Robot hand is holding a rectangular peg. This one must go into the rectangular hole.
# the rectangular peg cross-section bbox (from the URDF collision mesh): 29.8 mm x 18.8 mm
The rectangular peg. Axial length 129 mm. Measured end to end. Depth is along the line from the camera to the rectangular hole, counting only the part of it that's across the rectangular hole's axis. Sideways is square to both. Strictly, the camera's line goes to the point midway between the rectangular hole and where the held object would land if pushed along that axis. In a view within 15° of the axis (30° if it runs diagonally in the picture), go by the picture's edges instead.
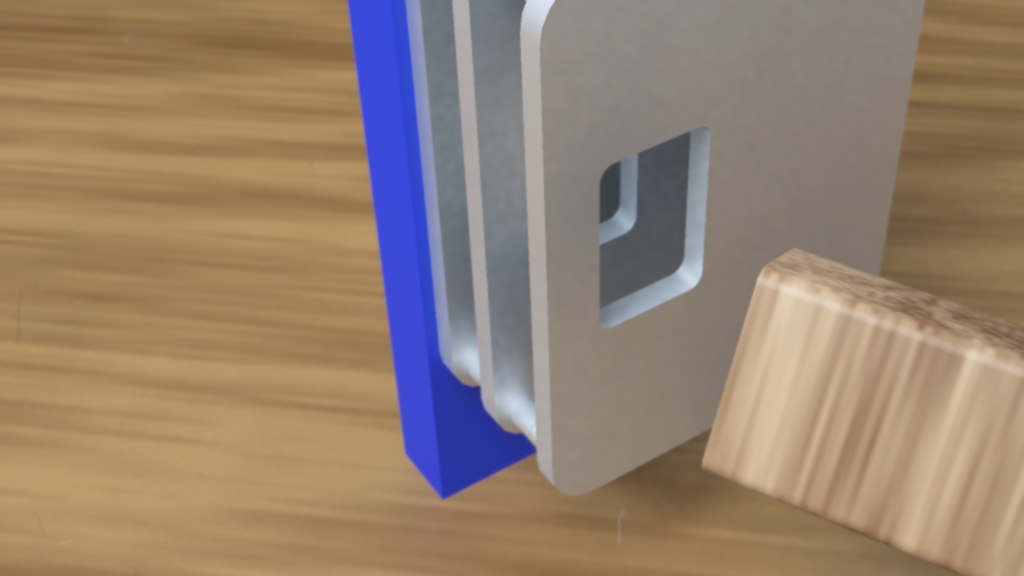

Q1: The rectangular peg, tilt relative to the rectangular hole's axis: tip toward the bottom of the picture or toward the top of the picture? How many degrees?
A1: down, 20.2°

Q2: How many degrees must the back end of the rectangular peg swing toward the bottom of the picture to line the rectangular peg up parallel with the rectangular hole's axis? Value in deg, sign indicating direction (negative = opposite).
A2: 20.2

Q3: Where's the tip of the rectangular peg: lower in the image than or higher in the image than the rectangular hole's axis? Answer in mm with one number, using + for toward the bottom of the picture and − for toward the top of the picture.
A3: 4.7

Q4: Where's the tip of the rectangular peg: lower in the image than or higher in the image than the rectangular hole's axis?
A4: lower

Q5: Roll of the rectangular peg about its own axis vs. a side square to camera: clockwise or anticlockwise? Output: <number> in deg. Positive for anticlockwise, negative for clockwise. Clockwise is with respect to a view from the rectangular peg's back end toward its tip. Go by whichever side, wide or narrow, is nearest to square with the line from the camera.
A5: 17.8

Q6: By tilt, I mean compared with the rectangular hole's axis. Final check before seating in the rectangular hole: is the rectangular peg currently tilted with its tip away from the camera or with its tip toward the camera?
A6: It is tilted with its tip 20.0° toward the camera.

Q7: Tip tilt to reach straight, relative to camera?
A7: 20.0° away from the camera.

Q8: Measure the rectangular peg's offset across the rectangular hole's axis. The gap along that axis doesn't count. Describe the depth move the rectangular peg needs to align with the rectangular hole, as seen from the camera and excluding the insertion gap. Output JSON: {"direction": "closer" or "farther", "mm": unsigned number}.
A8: {"direction": "closer", "mm": 5.7}

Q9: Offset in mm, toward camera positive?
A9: -5.7 mm

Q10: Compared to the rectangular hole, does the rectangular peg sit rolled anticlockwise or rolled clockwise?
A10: clockwise
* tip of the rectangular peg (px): [749, 357]
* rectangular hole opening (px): [653, 230]
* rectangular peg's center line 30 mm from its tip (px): [964, 438]
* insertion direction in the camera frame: [-0.54, -0.54, 0.65]
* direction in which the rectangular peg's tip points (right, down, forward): [-0.87, -0.33, 0.36]
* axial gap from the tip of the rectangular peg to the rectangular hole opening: 22.5 mm
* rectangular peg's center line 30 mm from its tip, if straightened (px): [906, 495]
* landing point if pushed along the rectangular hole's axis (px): [650, 270]
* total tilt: 28.1°
